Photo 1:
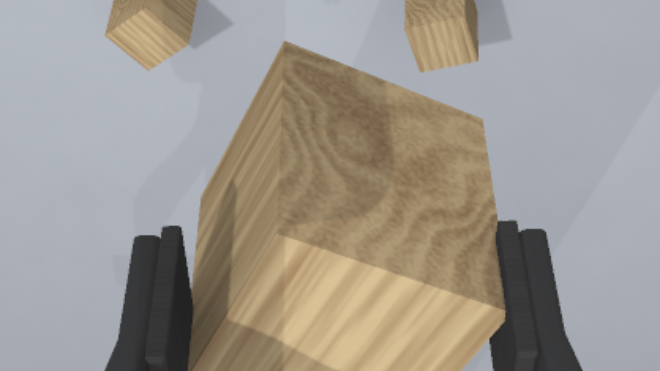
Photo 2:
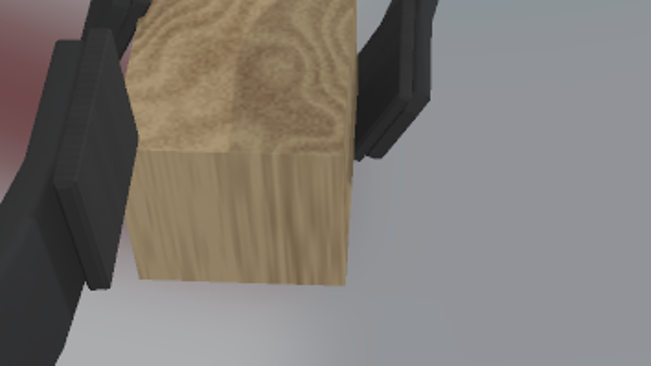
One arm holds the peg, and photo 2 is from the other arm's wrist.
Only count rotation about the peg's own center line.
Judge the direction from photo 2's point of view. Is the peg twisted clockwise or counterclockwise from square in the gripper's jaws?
Counterclockwise
